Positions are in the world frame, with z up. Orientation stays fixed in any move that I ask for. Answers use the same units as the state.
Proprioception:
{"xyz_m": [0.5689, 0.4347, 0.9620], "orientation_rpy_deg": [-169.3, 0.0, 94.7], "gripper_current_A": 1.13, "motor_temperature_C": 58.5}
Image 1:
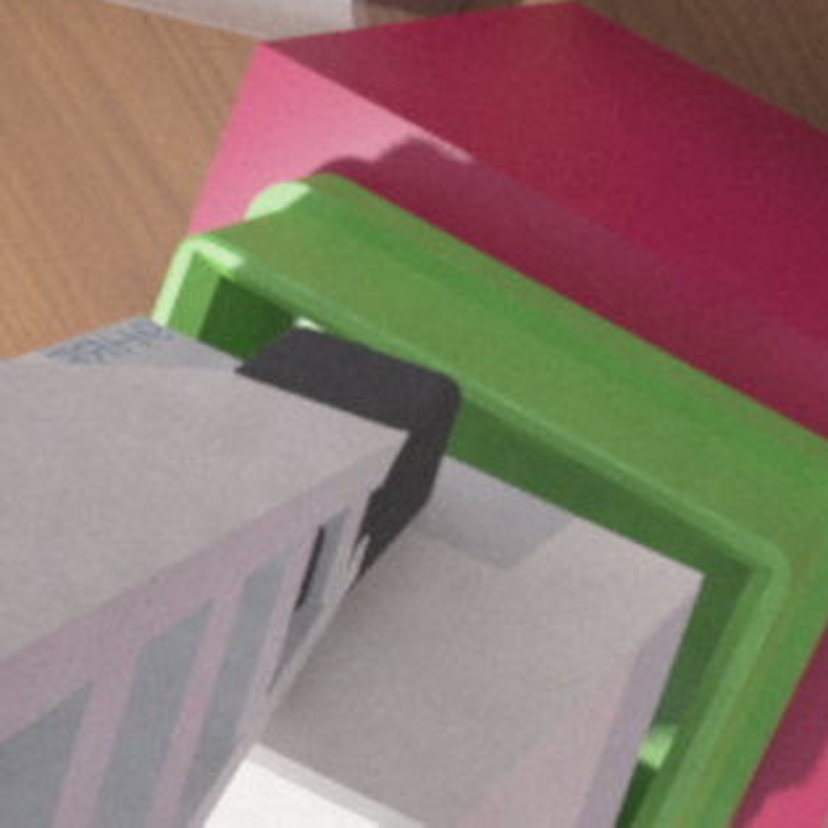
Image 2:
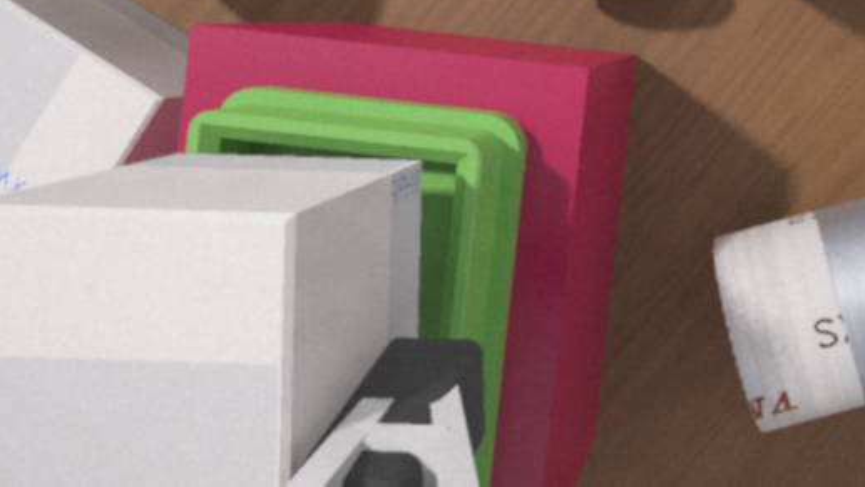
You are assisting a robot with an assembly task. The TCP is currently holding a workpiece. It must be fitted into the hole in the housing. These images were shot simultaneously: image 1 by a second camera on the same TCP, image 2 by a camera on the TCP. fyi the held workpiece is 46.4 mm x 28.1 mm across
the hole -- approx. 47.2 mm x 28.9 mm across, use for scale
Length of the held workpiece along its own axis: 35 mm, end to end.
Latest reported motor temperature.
58.5 C
